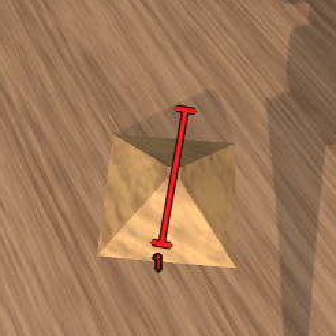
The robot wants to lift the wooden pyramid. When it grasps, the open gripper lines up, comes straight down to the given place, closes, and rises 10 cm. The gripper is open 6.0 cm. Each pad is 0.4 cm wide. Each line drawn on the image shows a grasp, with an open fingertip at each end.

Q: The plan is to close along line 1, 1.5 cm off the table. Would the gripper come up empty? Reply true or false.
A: true
